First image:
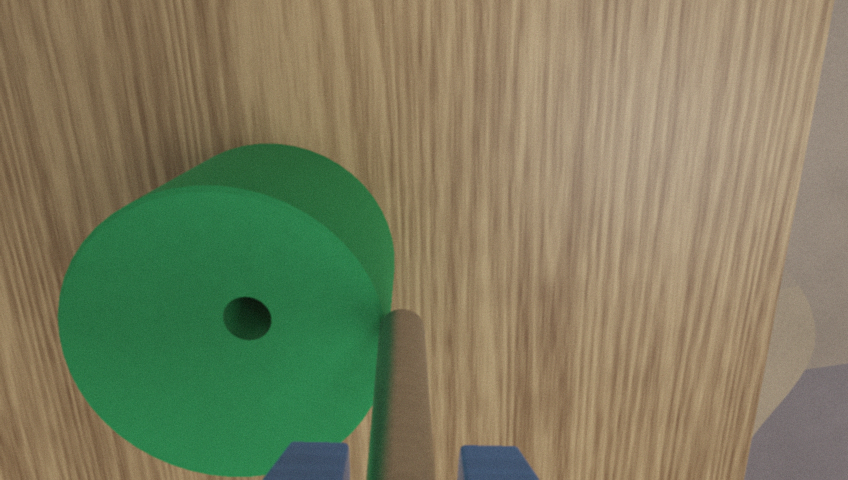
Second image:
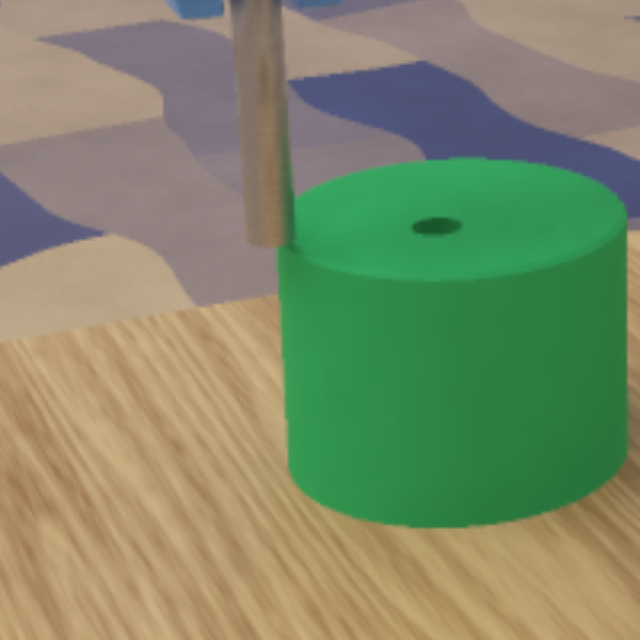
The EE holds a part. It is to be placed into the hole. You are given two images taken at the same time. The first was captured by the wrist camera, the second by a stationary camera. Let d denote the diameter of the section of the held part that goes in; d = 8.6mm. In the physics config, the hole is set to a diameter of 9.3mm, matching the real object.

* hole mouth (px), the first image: (247, 318)
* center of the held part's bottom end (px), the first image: (401, 329)
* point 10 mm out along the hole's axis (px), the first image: (232, 344)
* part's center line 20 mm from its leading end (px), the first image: (401, 386)
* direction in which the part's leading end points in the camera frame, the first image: [-0.03, -0.31, 0.95]
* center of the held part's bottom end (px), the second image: (271, 238)
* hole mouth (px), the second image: (436, 226)
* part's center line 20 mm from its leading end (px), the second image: (264, 131)
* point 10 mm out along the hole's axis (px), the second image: (435, 174)
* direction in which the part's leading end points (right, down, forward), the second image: [-0.01, 0.95, 0.30]
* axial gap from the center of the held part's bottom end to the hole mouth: 2.0 mm
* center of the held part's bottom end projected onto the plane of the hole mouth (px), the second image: (272, 249)
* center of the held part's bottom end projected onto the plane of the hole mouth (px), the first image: (402, 324)
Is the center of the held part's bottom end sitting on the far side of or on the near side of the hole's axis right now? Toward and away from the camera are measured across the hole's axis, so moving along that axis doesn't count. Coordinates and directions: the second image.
near side
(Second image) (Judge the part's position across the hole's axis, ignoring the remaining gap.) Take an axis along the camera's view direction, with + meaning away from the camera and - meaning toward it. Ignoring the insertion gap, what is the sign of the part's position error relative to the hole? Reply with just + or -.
-
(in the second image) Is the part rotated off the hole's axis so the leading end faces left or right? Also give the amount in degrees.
0.7 degrees right
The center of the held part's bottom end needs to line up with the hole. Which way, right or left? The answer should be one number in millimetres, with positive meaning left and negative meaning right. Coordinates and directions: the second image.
-29.1
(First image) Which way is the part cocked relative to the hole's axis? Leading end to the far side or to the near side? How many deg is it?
1.0 degrees to the far side
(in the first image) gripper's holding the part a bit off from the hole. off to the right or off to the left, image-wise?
to the right
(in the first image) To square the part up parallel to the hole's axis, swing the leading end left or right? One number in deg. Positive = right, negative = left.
0.6
